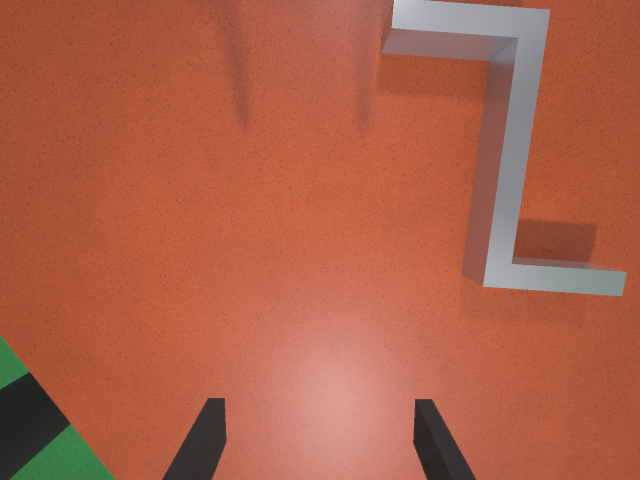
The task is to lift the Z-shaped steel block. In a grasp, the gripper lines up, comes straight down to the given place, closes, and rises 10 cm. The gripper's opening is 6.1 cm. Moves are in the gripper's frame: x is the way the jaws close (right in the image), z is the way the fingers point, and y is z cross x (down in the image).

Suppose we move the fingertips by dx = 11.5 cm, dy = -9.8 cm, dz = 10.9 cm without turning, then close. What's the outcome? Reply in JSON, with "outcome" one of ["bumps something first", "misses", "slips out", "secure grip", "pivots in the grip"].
{"outcome": "secure grip"}

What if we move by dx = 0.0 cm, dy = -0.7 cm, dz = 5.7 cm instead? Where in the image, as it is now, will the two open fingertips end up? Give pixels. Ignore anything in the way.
(259, 326) and (380, 326)
